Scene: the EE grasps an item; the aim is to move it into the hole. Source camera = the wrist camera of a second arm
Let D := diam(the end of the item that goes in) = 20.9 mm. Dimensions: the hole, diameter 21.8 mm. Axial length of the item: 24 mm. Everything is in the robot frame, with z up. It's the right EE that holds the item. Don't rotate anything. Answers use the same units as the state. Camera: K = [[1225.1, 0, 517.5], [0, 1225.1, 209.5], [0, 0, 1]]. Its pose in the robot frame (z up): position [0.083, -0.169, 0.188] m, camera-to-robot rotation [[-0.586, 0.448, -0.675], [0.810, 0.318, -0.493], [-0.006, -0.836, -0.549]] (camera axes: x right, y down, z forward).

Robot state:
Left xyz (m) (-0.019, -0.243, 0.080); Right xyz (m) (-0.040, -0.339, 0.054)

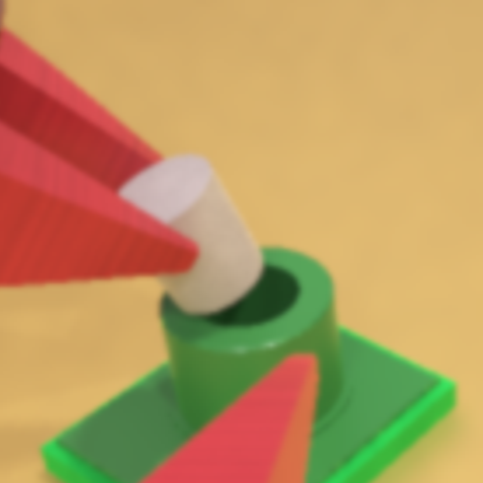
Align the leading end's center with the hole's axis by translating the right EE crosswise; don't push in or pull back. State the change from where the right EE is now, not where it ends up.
(-0.004, 0.003, 0.000)

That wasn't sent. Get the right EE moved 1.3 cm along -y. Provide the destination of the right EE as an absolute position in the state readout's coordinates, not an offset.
(-0.040, -0.352, 0.054)
